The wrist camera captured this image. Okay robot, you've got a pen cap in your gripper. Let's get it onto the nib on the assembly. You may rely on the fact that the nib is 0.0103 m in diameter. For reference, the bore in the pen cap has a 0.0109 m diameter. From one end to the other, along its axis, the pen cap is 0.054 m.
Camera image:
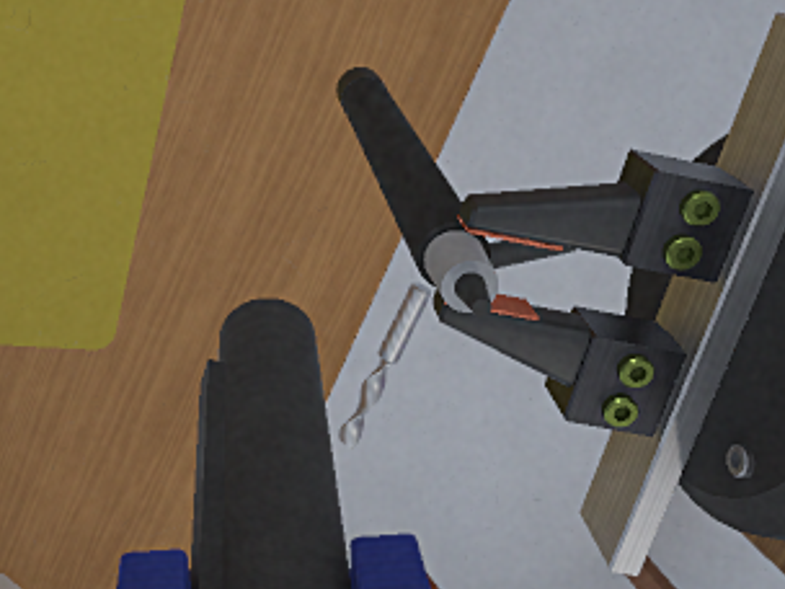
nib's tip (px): [481, 308]
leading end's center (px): [267, 338]
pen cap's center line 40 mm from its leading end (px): [280, 556]
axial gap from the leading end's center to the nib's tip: 3 mm
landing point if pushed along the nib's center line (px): [266, 328]
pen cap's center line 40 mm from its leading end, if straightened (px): [287, 536]
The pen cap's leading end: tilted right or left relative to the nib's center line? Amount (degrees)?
right, 2°
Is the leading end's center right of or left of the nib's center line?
left
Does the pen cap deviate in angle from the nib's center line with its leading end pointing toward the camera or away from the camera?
toward
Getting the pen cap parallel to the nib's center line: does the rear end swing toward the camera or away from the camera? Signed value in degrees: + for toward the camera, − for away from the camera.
+3
